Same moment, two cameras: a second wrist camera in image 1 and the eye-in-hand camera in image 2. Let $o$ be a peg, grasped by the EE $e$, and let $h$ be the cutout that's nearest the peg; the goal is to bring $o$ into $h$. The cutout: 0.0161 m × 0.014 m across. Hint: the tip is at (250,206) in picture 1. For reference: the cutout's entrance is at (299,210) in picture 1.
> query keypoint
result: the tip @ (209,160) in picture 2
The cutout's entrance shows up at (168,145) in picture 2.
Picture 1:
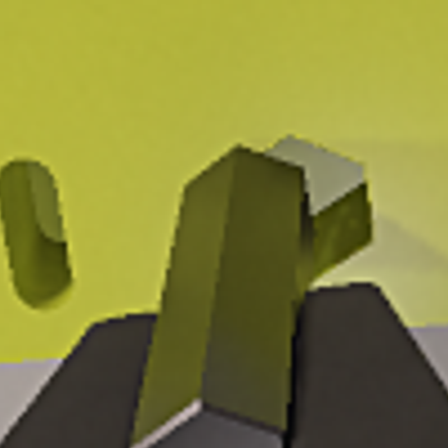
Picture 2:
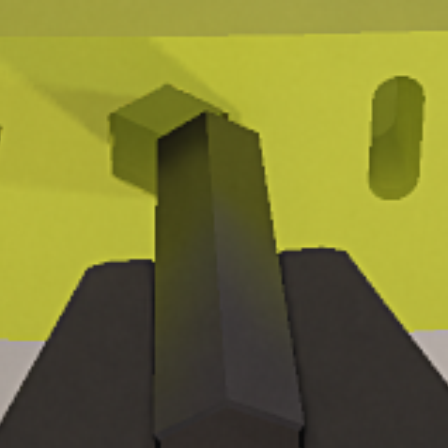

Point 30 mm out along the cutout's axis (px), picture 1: (290,347)
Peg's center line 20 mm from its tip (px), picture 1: (239,293)
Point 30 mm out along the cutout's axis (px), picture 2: (170,288)
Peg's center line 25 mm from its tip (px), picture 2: (217,277)
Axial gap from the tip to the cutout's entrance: 1.1 mm
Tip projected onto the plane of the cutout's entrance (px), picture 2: (208,155)
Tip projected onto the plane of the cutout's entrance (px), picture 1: (250,201)

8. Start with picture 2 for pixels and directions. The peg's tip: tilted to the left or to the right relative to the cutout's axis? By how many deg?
0°

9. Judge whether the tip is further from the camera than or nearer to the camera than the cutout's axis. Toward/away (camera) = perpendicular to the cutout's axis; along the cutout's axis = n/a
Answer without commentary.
Further

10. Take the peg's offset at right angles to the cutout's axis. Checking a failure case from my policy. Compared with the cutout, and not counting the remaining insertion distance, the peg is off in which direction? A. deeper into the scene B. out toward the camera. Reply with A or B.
A

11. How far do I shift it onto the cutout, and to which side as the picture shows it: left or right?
4.7 mm to the left

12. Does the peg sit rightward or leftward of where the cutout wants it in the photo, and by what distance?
Rightward, 4.7 mm

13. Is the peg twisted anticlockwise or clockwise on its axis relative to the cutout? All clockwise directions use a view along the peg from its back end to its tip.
Anticlockwise

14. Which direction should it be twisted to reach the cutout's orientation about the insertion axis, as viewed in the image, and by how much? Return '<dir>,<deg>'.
clockwise,3
